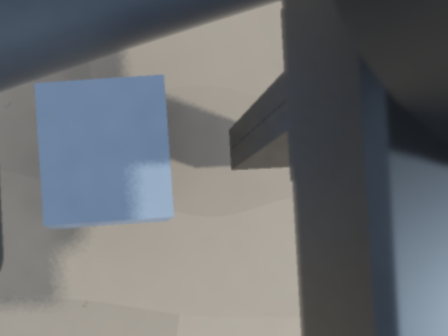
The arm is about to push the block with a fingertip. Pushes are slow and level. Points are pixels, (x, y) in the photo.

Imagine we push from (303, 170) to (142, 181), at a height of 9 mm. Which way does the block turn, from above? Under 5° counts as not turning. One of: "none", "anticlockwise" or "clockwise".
clockwise

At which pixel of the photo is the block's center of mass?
(104, 156)

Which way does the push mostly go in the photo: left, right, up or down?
left
